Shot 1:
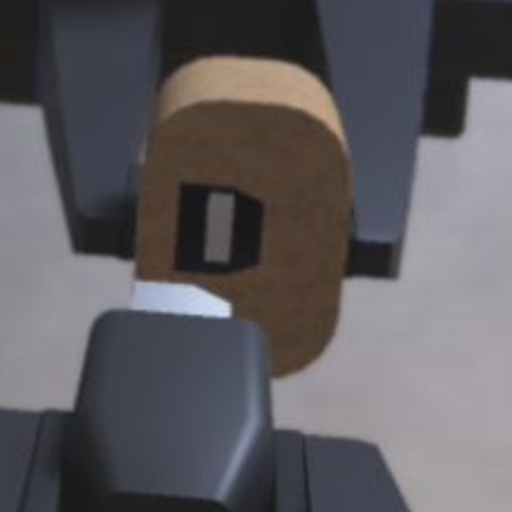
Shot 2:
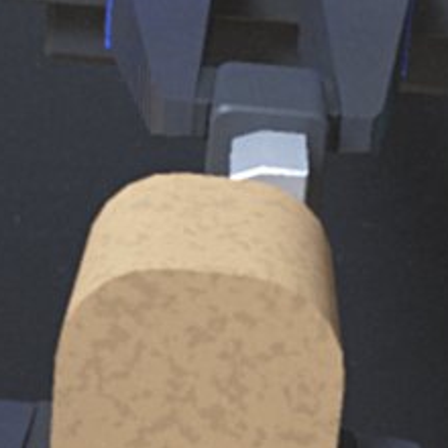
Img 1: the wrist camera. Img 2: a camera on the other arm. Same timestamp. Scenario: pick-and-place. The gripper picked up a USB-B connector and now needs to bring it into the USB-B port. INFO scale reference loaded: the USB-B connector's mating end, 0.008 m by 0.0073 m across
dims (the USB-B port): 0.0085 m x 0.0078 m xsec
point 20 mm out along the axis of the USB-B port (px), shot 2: (234, 230)
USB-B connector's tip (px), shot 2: (265, 209)
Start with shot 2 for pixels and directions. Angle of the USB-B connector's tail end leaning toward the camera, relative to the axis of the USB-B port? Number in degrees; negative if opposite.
0
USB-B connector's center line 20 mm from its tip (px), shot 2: (265, 142)
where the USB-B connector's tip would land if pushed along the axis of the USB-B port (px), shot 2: (266, 329)
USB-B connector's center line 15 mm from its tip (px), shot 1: (173, 413)
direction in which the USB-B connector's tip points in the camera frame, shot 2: [-0.05, 0.25, -0.97]
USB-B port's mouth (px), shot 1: (219, 230)
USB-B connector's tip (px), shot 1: (179, 333)
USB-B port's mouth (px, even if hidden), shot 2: (229, 325)
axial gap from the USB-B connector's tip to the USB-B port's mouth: 26.5 mm
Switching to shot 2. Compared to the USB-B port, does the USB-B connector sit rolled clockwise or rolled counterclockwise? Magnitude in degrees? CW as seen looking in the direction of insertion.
0 degrees
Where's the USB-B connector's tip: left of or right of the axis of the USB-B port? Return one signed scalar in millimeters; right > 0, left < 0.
2.9
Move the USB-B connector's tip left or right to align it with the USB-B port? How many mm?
2.9 mm left
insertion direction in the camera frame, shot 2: [-0.05, 0.25, -0.97]
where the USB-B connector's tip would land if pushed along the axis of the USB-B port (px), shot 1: (187, 228)
